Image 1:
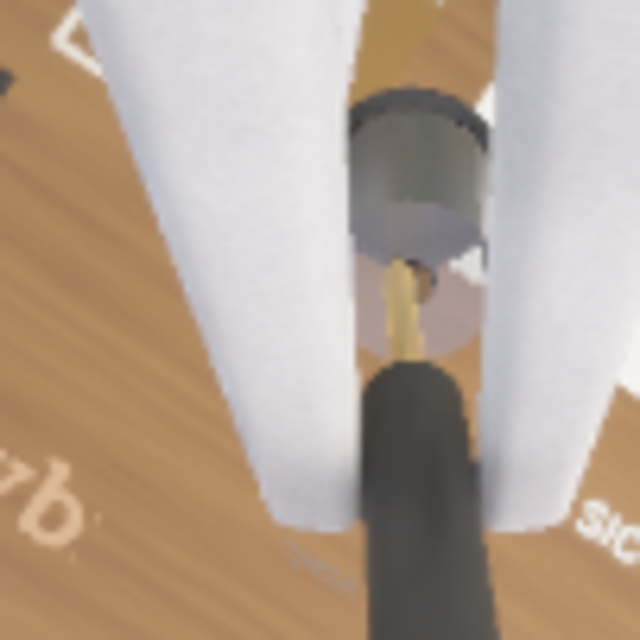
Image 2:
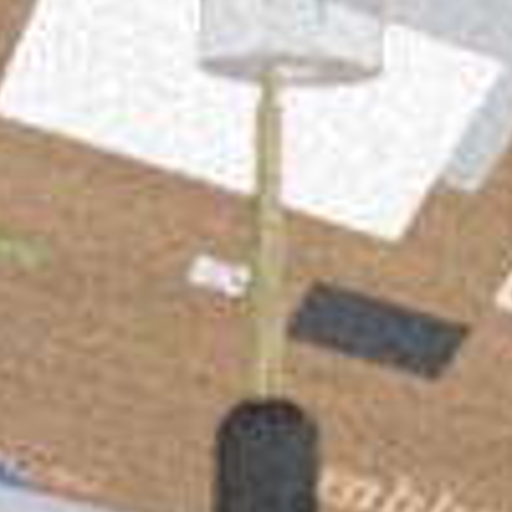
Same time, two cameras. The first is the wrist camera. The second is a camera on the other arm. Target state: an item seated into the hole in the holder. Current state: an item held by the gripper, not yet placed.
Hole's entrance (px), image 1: (410, 283)
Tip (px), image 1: (396, 259)
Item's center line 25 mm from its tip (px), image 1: (408, 380)
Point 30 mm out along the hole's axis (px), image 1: (407, 457)
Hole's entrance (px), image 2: (290, 71)
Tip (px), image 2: (269, 67)
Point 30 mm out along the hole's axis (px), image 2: (275, 422)
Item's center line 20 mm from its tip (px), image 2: (267, 299)
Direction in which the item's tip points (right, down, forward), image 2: [0.00, -0.95, 0.31]
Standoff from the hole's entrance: 0.2 mm
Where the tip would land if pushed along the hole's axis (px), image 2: (269, 66)
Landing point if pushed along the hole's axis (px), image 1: (396, 258)

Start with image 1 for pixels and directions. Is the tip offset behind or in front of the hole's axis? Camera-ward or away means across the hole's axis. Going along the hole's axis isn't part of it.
In front

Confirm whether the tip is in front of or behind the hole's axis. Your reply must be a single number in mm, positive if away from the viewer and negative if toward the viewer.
-2.5

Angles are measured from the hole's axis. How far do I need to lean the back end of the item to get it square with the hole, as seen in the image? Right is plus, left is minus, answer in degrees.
-2.9°

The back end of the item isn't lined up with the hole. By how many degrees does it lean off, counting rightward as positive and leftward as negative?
+2.9°

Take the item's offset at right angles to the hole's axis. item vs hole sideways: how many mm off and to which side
1.3 mm, left

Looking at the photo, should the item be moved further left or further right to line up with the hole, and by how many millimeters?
Further right, 1.3 mm

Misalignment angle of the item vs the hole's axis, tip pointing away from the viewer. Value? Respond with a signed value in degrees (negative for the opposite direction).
4.2

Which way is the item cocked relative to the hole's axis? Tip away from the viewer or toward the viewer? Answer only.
Away
